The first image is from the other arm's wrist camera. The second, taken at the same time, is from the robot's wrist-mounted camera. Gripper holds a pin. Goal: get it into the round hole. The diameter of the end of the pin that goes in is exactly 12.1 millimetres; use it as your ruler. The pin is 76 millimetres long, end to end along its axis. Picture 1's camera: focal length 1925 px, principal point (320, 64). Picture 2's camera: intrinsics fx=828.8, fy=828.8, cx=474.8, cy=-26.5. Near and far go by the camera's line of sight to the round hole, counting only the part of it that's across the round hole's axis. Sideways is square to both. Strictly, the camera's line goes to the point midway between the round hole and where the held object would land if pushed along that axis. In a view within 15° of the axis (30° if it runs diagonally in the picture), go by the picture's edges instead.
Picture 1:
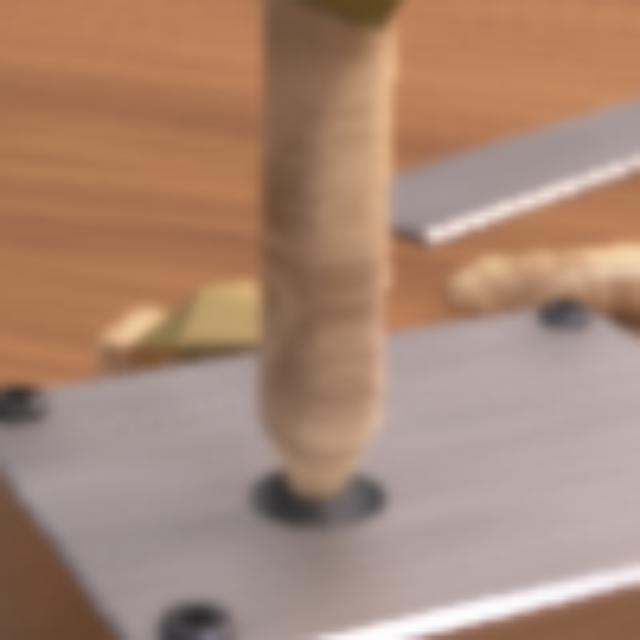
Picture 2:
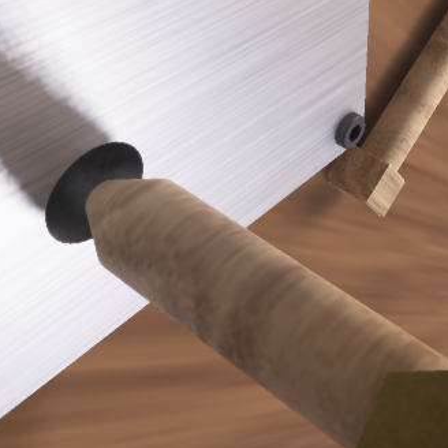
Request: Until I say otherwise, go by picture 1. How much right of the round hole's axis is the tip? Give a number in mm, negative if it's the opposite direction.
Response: 0.0

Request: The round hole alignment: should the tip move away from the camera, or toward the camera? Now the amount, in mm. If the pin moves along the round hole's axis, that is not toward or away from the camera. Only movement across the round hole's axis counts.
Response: Away, 0.1 mm

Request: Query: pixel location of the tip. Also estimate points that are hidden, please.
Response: (317, 485)

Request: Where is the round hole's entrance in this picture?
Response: (317, 496)

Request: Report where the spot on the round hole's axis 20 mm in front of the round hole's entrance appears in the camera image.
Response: (321, 303)

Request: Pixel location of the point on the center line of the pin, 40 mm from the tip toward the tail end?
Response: (326, 87)

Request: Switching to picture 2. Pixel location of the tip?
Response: (102, 198)

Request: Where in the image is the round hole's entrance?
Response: (96, 192)

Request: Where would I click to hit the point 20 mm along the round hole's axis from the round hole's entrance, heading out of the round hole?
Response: (207, 269)

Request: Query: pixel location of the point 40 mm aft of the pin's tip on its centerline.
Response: (349, 369)

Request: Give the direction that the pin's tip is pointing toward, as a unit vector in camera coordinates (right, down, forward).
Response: [-0.84, -0.33, 0.44]

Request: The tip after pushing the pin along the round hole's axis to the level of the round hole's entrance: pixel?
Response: (96, 193)

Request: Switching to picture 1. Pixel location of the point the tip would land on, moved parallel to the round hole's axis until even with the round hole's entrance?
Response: (317, 497)

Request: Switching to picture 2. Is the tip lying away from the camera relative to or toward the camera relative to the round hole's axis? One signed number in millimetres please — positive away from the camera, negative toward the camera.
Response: +0.1
